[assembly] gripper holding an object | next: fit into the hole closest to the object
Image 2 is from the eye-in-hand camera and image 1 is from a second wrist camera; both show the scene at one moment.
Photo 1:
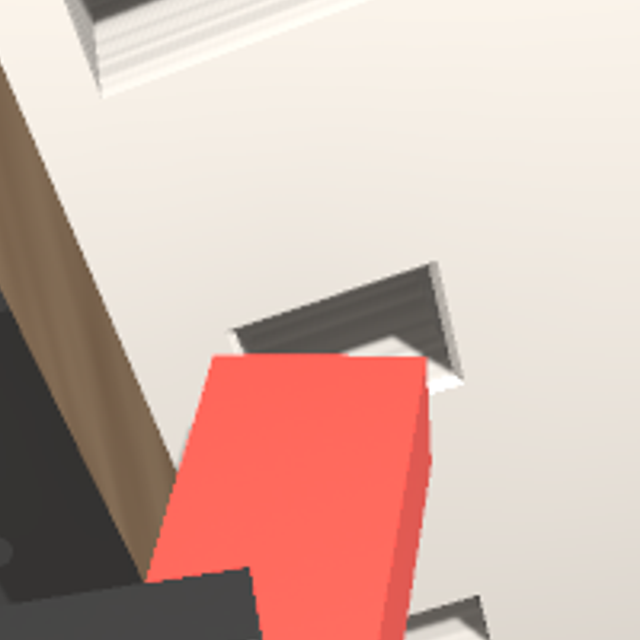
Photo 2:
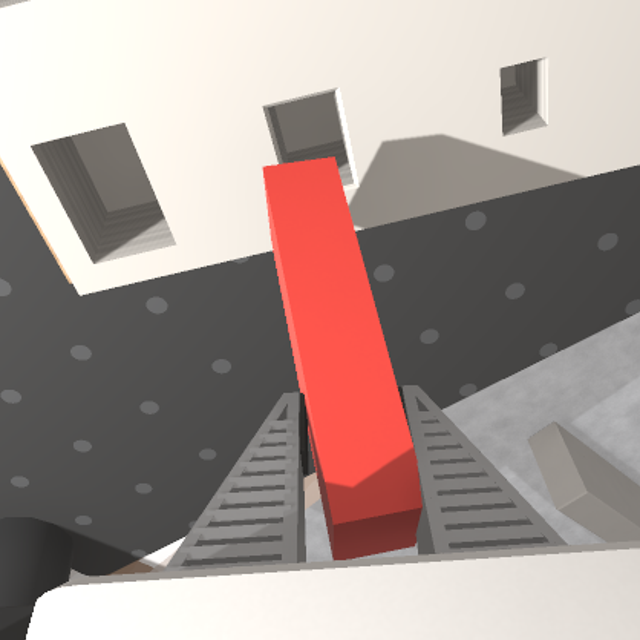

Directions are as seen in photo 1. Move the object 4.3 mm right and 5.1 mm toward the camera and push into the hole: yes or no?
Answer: No. That move goes the wrong way. Swing the object's rear end 18° right and 2° toward the camera, pivoting on its leading end. Roll it 9° counterclockwise, as seen from its rear end. Shift the object 4.3 mm right and 5.1 mm away from the camera. Then guide it straight in.
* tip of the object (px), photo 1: (324, 410)
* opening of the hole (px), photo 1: (348, 358)
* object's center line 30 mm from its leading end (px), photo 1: (280, 608)
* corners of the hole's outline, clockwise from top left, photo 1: (235, 335), (430, 270), (455, 379), (272, 438)
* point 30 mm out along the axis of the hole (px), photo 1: (392, 511)
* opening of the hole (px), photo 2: (313, 148)
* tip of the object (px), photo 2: (301, 200)
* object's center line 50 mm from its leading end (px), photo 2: (343, 386)
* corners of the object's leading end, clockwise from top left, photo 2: (262, 166), (334, 156), (334, 229), (271, 239)
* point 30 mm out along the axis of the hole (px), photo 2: (324, 210)
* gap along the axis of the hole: 15.7 mm
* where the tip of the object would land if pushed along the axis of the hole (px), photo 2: (296, 169)
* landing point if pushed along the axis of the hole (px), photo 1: (304, 335)

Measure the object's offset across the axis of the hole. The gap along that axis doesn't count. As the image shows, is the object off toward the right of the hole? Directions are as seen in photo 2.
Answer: No

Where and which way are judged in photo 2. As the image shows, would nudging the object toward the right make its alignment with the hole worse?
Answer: No
